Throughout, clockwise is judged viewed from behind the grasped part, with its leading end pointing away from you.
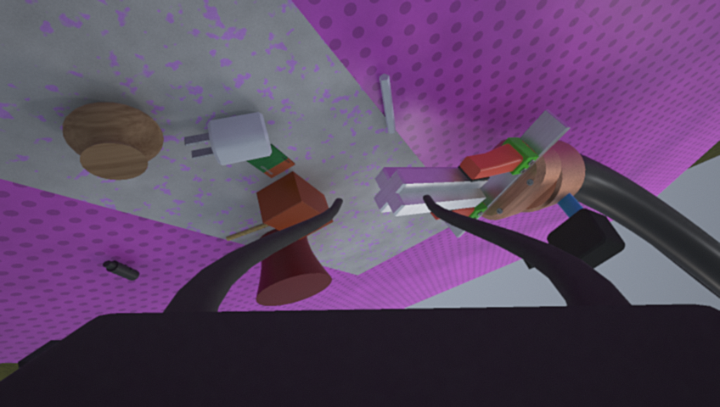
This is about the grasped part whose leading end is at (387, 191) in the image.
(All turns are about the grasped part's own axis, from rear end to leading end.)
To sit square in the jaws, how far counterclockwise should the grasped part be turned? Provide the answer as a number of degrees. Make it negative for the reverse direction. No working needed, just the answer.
-6
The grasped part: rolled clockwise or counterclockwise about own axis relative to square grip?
Counterclockwise
